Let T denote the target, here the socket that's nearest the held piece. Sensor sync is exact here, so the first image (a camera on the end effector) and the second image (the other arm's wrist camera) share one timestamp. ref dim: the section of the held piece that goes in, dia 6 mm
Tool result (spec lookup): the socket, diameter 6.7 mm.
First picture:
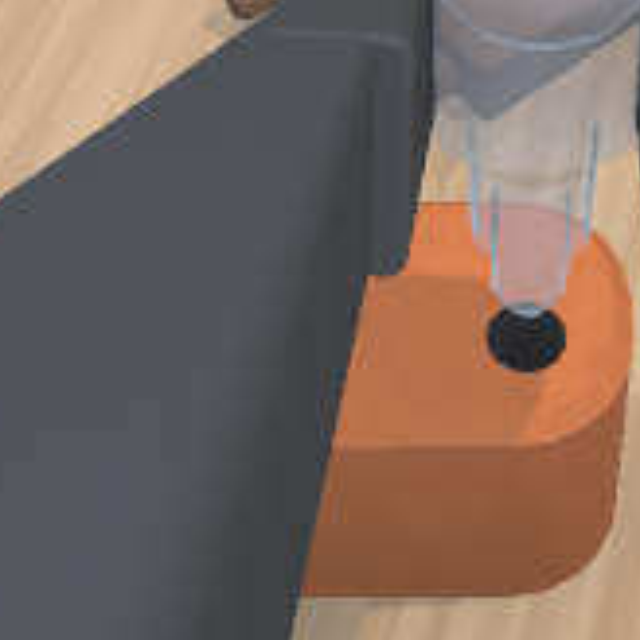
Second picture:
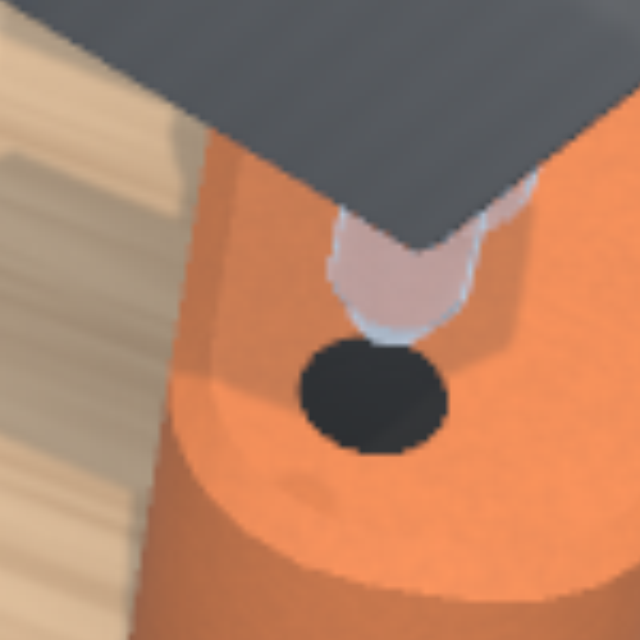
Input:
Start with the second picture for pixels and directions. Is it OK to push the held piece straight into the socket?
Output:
Yes. It's lined up and straight, so slide it straight in.
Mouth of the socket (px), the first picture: [526, 336]
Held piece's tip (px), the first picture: [527, 300]
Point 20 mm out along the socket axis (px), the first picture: [532, 189]
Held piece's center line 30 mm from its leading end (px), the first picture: [537, 57]
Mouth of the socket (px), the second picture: [373, 395]
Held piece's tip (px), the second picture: [390, 318]
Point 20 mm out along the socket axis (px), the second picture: [440, 86]
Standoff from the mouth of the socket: 0.5 cm
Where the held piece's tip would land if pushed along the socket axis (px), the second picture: [373, 395]
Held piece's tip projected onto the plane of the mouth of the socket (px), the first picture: [526, 336]

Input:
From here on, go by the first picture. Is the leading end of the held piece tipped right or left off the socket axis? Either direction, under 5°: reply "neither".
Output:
neither

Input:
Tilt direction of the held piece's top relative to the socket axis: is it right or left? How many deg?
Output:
0°
